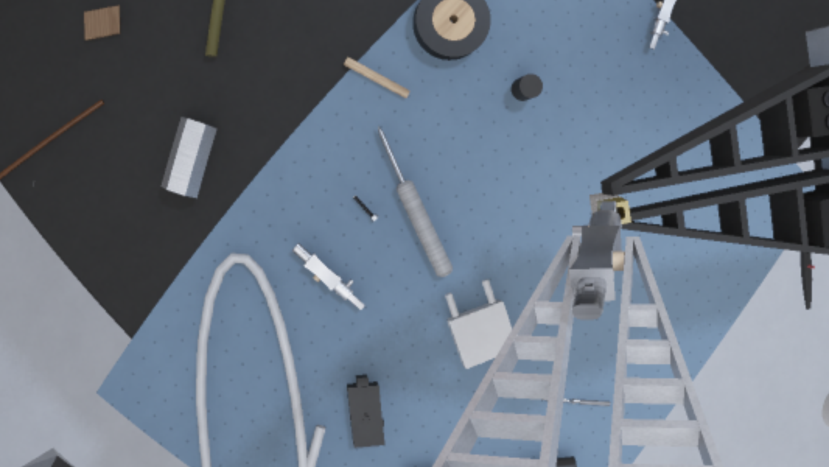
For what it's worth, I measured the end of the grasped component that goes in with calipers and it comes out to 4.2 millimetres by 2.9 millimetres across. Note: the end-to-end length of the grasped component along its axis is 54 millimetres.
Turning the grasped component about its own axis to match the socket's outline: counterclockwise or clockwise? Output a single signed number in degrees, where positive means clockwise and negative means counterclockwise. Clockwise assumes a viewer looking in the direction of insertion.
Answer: -4
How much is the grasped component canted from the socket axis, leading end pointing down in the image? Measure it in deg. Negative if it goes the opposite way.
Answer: -17
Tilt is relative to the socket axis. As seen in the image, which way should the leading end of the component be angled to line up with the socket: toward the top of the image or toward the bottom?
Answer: bottom
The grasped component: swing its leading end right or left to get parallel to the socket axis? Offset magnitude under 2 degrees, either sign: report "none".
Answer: left
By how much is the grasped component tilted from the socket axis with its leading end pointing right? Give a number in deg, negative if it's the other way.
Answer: 13
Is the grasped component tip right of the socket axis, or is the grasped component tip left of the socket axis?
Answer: left
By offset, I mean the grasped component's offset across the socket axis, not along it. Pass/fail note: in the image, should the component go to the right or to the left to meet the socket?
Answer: To the right
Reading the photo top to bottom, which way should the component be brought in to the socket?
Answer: Toward the bottom
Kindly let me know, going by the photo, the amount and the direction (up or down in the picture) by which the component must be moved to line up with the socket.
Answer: Down, 3.5 mm
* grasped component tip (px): (609, 206)
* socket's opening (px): (616, 213)
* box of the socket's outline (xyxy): [607, 206, 625, 221]
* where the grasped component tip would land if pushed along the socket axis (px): (603, 202)
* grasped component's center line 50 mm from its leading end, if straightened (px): (646, 233)
